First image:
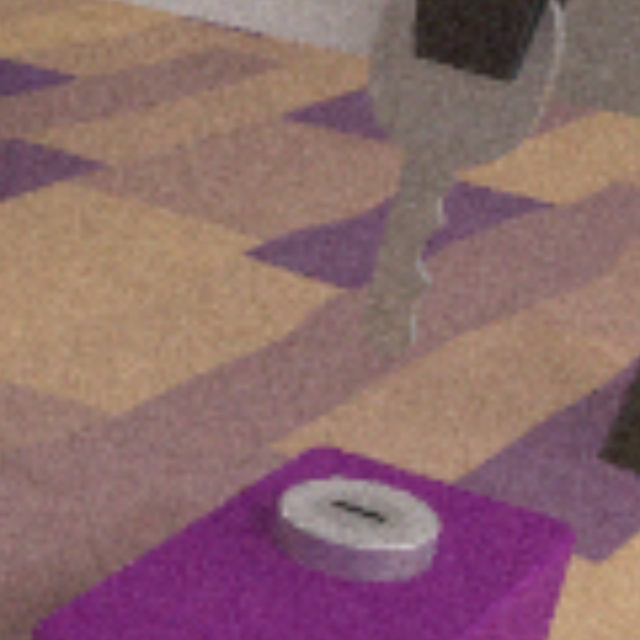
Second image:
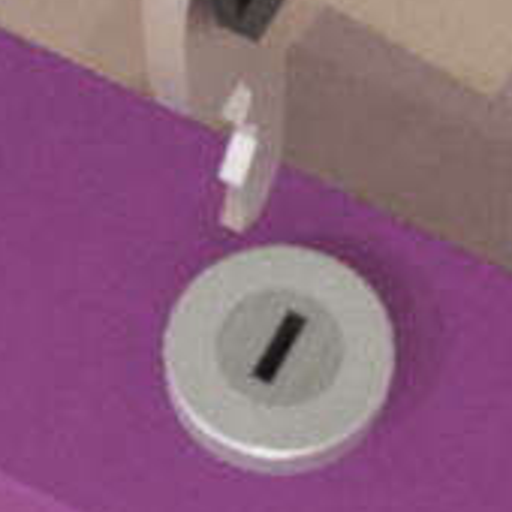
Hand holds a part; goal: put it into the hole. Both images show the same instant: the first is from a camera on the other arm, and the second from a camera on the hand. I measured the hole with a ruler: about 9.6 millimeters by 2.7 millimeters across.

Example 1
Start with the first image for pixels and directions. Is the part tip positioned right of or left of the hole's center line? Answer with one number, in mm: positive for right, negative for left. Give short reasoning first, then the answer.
Tip at (382, 352), hole at (359, 511)
Gap along the axis ≈ 28.2 mm
Pushed straight in, it lands at (349, 518)
Its miss has a component of 8.9 px left
Scale that way ≈ 6.1 px/mm
Offset = 8.9 / 6.1 = 1.5 mm
=> -1.5

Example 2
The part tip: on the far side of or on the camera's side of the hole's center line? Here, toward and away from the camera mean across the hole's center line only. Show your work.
The first image: tip at (382, 352), hole at (359, 511)
The second image: tip at (252, 203), hole at (279, 347)
Let g be the gap along the axis, d the offset away from the first image's camera, and s the offset to the right in the first image
s ≈ -1.5 mm
In the first image it looks 24.4 mm out along the axis: 0.91 g + 0.4 d = 24.4
In the second image it looks -3.5 mm across the axis (right is positive): 1.0 d - 0.06 s = -3.5
Solving: g = 28.4 mm, d = -3.6 mm
=> Camera's side

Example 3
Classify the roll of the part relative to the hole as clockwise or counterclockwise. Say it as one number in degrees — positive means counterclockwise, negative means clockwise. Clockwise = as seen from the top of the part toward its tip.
2

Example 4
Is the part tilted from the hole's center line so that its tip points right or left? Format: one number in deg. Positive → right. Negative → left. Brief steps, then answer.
Tip at (382, 352)
30 mm back along its center line: (437, 154)
If it were straight, that would be at (423, 151)
The difference has a component of 14.3 px right
At about 6.97 px/mm, that's 14.3 / 6.97 = 2.1 mm
Its top leans asin(2.1 / 30) = 4° that way, so its tip points left
=> -4
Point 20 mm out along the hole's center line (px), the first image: (383, 396)
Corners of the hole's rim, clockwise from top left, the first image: (330, 505), (337, 500), (389, 517), (382, 522)
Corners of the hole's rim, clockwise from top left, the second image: (288, 308), (309, 318), (270, 386), (249, 376)
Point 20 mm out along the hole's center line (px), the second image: (284, 262)
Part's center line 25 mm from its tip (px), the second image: (252, 59)
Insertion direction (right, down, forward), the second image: [-0.02, 0.27, 0.96]
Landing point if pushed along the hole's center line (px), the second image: (250, 332)
